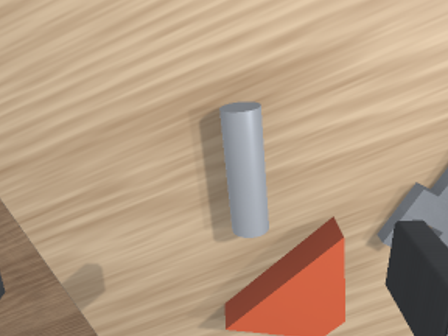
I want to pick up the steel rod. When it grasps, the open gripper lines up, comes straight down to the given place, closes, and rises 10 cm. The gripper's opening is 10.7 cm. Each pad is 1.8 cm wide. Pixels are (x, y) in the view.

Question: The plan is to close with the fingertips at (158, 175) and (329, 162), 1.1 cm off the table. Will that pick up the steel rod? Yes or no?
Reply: Yes
